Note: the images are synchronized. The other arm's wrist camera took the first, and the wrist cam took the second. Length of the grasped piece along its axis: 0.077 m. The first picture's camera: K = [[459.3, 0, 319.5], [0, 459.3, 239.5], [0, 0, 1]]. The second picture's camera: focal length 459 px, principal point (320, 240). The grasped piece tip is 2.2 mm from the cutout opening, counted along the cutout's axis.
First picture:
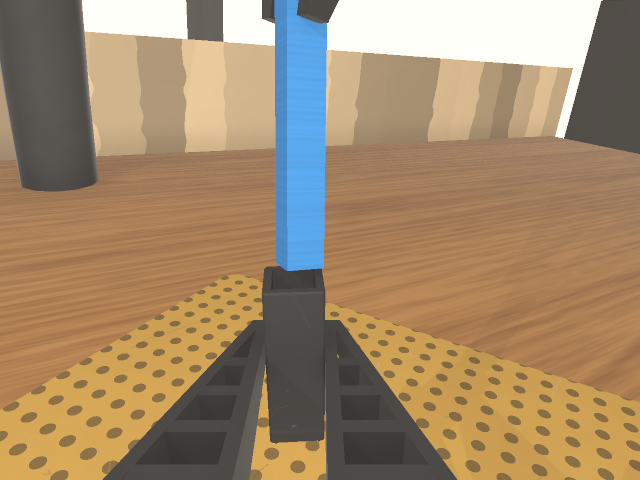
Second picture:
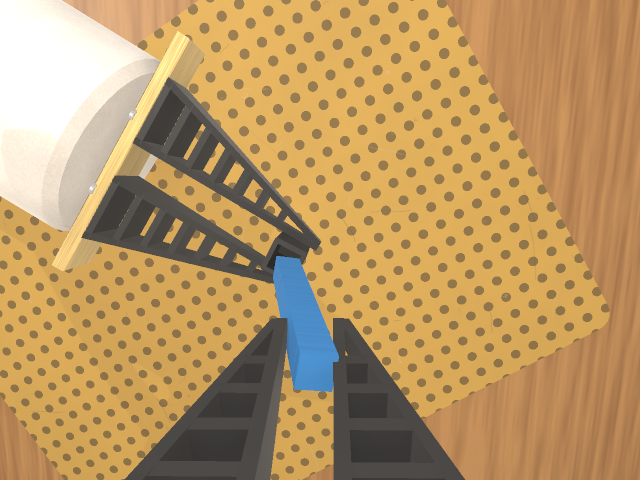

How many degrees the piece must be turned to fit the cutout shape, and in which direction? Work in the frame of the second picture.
18° clockwise

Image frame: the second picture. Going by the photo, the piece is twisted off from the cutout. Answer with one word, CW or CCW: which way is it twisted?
CCW

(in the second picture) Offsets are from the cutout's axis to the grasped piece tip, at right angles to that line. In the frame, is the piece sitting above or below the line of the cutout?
Below

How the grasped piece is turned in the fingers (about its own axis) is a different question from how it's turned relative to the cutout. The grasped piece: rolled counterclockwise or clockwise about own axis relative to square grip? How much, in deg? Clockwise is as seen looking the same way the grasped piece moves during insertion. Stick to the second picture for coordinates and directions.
11° clockwise

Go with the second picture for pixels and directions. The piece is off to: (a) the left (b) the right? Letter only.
b

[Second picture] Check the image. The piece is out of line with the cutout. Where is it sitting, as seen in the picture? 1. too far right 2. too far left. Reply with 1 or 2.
1

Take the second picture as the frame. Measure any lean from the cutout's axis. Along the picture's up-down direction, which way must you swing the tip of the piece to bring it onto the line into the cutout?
Downward

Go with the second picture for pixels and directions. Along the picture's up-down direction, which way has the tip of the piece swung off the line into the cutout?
Upward
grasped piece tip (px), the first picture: (299, 265)
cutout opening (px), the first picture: (293, 278)
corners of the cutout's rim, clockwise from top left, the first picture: (272, 269), (313, 268), (316, 287), (270, 289)
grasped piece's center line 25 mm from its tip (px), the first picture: (299, 157)
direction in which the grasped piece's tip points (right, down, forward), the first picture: [-0.01, 0.99, 0.17]
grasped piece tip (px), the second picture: (286, 268)
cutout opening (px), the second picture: (283, 261)
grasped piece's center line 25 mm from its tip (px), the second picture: (292, 291)
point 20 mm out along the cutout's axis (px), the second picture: (277, 271)
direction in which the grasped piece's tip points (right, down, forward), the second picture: [-0.16, -0.25, 0.96]
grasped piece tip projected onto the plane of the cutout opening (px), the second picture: (286, 267)
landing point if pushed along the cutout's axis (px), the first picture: (299, 274)
